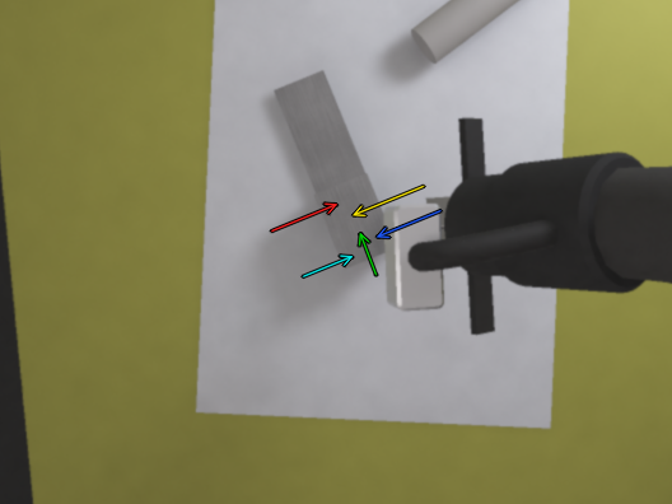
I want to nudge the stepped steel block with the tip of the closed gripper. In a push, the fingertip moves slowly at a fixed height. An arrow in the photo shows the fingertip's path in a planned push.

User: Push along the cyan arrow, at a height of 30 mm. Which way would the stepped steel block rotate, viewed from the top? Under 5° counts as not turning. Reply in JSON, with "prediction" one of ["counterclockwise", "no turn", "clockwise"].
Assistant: {"prediction": "counterclockwise"}
